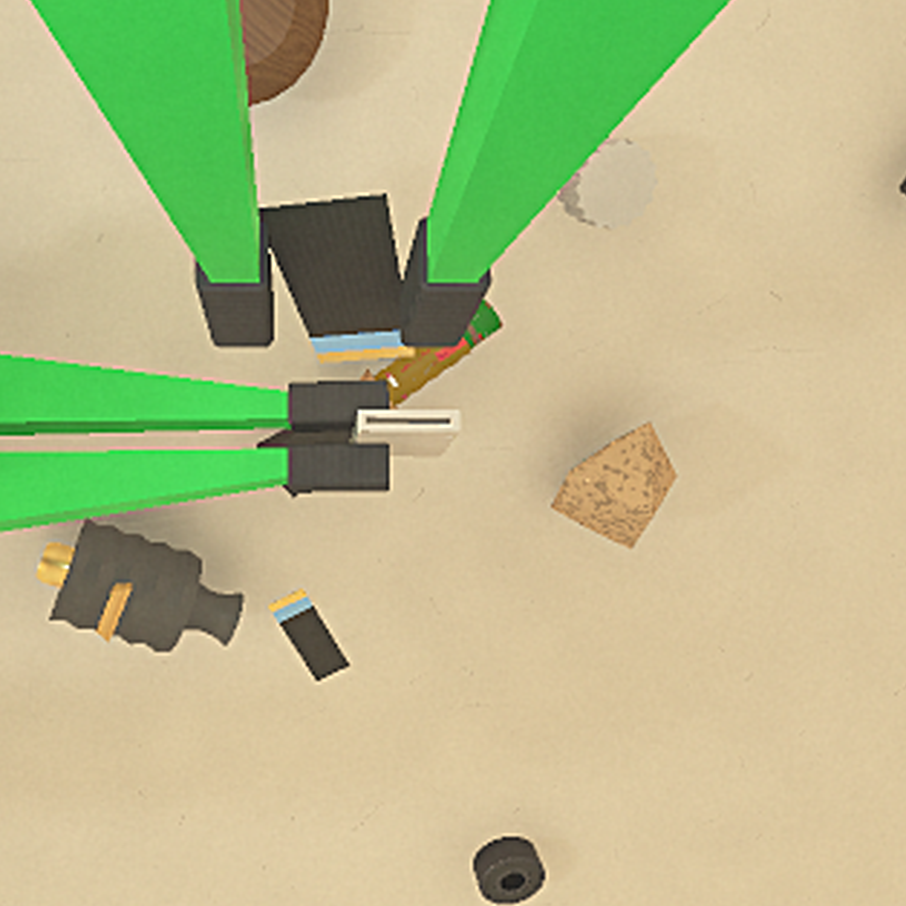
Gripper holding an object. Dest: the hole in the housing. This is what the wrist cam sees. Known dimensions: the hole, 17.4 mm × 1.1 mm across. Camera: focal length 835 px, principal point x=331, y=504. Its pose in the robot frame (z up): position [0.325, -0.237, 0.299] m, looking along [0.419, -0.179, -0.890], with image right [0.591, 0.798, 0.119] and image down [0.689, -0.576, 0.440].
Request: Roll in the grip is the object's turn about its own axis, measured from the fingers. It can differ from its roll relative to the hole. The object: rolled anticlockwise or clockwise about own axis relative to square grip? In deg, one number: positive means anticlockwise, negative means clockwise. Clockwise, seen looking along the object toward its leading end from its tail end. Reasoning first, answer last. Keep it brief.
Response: Across its leading end, its midline runs from x=322, y=361 to x=413, y=354
Square in the fingers, that would run from x=322, y=362 to x=413, y=354
So it's rolled about 1° clockwise
Answer: -1
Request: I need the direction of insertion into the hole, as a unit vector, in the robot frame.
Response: [0.50, -0.30, -0.81]
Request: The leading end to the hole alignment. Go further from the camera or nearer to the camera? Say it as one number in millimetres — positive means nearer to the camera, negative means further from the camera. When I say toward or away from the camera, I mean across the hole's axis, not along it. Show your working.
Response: Leading end at x=367, y=358, hole at x=409, y=420
Gap along the axis ≈ 21.9 mm
Pushed straight in, it lands at x=358, y=393
Its miss has a component of 7.6 px further from the camera
Scale that way ≈ 4.76 px/mm
Offset = 7.6 / 4.76 = 1.6 mm
Answer: 1.6
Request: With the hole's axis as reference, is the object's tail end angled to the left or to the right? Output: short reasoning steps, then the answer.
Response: Leading end at x=367, y=358
30 mm back along its center line: x=340, y=271
If it were straight, that would be at x=384, y=287
The difference has a component of 47.1 px to the left
At about 7.01 px/mm, that's 47.1 / 7.01 = 6.7 mm
Its tail end leans asin(6.7 / 30) = 13° that way, so its leading end points to the right
Answer: left
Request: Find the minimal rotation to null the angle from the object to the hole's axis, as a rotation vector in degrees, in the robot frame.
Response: [-4, 11, -6]
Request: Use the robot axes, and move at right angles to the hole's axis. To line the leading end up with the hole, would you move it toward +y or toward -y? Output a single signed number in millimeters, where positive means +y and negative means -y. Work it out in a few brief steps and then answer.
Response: Move to the right ≈ 11.5 mm, along [0.78, 0.56, 0.28]
Move further from the camera ≈ -1.6 mm, along [-0.37, 0.78, -0.51]
y: 11.5 × 0.56 + -1.6 × 0.78 = 5.2 mm
Answer: 5.2
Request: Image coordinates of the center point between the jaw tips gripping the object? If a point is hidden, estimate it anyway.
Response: x=336, y=316
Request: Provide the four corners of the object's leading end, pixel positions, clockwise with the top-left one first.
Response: x=322, y=360, x=413, y=353, x=413, y=355, x=322, y=362
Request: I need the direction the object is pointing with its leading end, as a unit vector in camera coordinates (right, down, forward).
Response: [0.17, 0.25, 0.95]
